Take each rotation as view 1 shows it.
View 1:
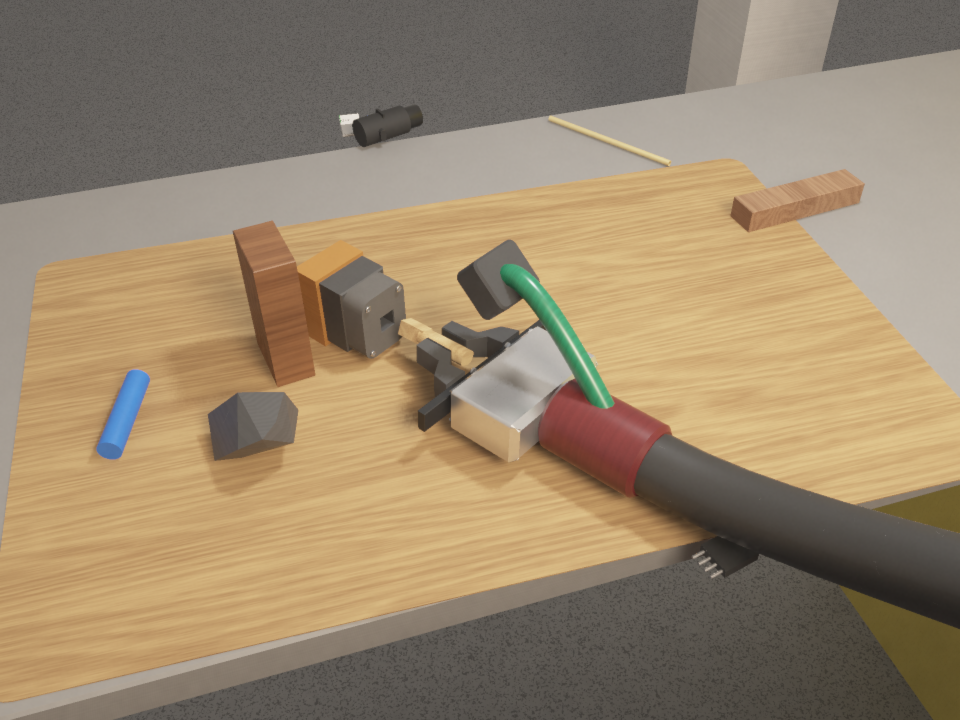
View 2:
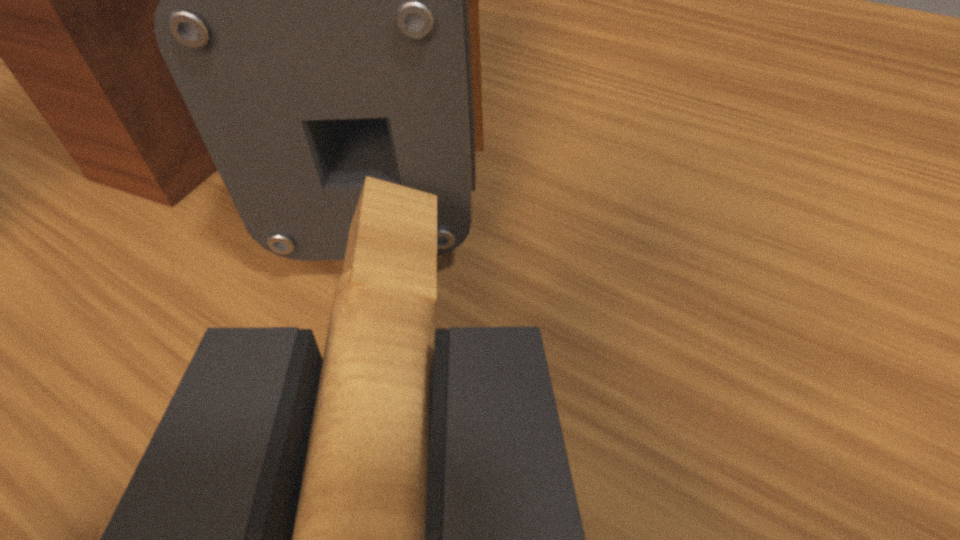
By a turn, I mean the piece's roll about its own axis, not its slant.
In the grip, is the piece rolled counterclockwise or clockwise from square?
Clockwise
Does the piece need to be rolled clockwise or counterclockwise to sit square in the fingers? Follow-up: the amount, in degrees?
Counterclockwise, 22 degrees
